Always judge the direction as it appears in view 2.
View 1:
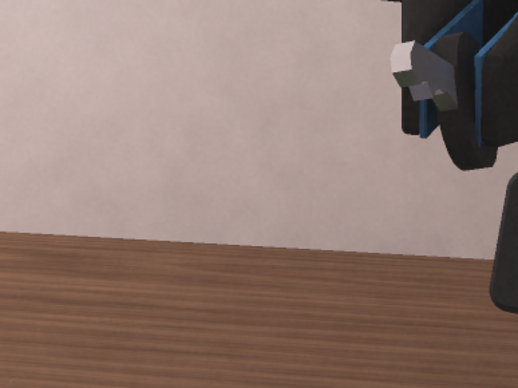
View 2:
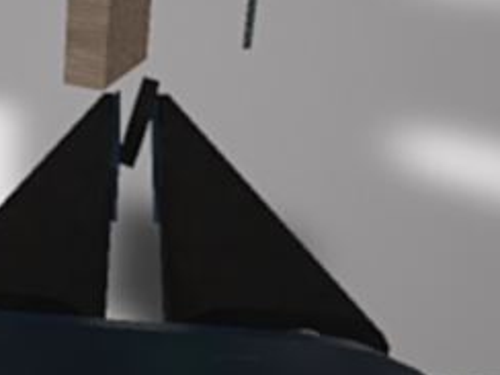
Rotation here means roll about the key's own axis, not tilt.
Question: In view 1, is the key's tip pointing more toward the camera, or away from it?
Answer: toward
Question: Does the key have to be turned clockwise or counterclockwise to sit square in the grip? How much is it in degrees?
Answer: counterclockwise, 17 degrees
